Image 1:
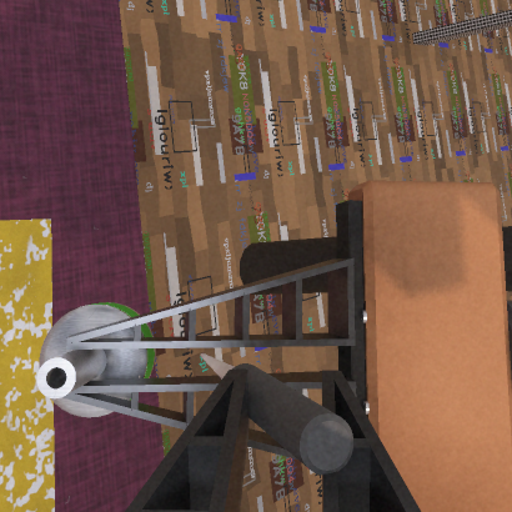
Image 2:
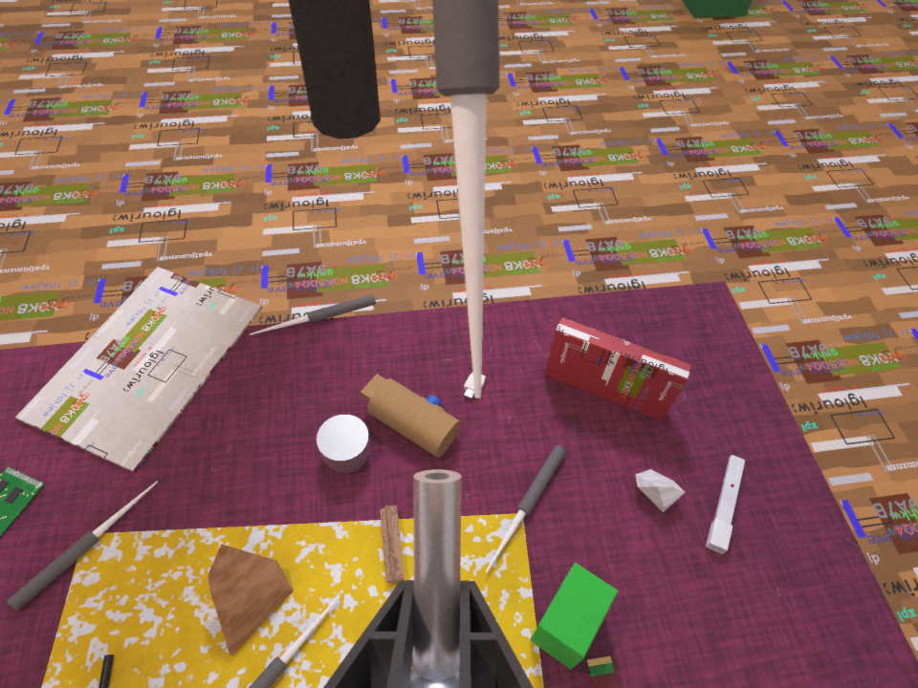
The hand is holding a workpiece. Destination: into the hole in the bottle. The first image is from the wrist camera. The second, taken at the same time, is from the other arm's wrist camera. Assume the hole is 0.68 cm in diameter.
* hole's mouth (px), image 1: (56, 378)
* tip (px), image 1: (202, 355)
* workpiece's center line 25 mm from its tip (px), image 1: (219, 367)
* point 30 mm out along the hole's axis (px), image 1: (31, 390)
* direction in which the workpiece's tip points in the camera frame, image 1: [-0.30, 0.19, 0.93]
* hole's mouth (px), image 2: (437, 476)
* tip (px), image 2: (478, 396)
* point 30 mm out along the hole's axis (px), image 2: (438, 367)
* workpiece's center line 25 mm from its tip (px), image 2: (473, 267)
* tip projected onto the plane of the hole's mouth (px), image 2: (476, 551)
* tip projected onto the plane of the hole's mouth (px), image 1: (209, 346)
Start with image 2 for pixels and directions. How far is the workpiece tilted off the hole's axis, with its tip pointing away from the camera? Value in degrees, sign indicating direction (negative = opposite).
16
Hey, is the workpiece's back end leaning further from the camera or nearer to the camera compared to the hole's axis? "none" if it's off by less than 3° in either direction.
nearer
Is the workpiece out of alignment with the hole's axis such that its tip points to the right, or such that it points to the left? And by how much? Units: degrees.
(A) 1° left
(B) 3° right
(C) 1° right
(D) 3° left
B
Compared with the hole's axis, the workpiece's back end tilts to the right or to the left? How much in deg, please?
3° left
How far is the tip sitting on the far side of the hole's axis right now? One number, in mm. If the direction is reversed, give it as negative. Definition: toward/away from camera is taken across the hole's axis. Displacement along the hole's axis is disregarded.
-51.4
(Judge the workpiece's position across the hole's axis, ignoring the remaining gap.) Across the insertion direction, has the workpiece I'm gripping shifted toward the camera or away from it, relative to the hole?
It has shifted toward the camera.
